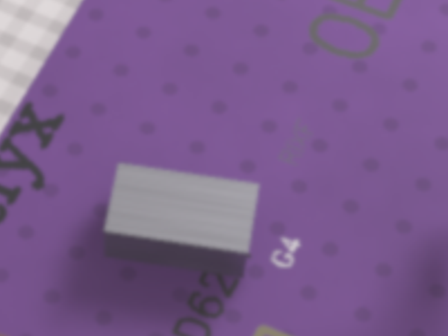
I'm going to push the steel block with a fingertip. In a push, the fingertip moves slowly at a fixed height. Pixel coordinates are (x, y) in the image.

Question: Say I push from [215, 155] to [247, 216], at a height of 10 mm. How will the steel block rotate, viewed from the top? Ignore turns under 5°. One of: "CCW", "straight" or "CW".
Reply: CW
